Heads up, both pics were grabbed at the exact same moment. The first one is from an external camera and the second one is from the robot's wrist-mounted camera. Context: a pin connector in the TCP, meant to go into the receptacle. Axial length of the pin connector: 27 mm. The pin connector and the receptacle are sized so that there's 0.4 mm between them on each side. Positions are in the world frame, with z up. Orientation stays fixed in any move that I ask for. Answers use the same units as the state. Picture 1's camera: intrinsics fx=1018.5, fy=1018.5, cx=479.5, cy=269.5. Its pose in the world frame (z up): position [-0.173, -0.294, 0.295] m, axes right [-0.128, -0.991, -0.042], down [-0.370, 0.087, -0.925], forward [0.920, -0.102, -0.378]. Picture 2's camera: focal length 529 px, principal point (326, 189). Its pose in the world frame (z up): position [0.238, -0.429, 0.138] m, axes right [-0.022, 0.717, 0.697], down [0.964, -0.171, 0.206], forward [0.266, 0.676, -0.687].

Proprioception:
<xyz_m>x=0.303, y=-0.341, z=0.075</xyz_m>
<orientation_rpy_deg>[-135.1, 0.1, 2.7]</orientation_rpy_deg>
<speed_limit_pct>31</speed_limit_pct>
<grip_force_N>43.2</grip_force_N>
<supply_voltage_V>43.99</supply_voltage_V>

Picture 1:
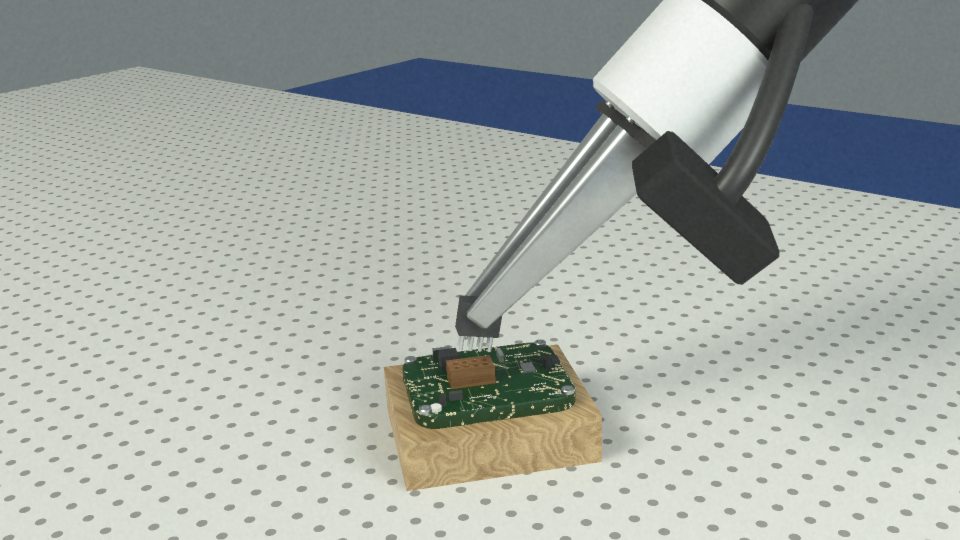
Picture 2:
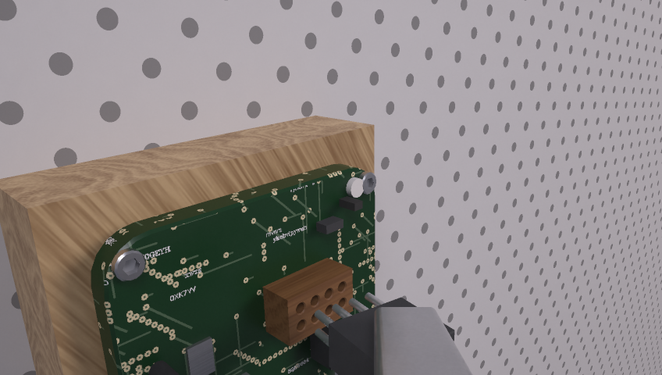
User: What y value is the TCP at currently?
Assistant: -0.341 m

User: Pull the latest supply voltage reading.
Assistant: 43.99 V
